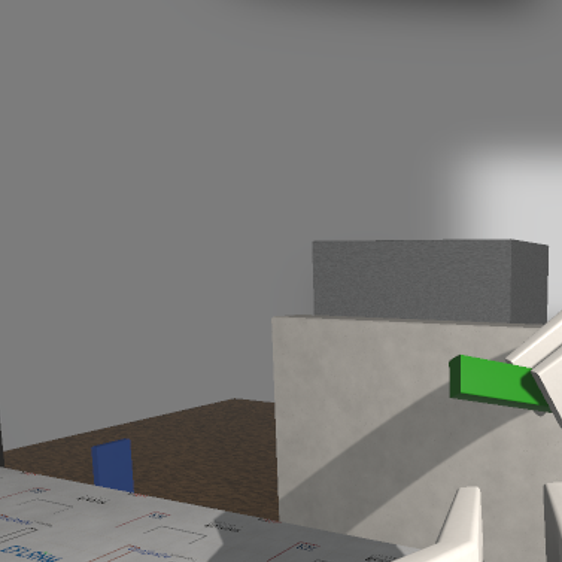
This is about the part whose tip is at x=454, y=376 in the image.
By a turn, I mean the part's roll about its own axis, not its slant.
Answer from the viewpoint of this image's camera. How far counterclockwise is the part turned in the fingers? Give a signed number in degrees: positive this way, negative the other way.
30.9
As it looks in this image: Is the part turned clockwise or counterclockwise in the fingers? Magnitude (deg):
30.9° counterclockwise
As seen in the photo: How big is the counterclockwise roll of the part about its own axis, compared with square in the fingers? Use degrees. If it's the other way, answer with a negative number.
30.9
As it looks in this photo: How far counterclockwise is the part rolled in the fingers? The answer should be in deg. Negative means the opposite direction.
30.9
